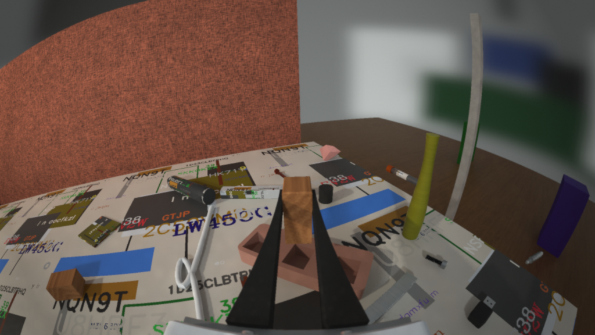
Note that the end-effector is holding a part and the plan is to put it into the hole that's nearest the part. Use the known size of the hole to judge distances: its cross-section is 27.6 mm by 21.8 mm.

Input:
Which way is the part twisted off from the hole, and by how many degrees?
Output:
Counterclockwise, 26°
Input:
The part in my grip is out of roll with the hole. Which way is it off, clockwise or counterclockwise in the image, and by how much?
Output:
Counterclockwise, by 26°.
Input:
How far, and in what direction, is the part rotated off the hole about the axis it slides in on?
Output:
26 degrees counterclockwise
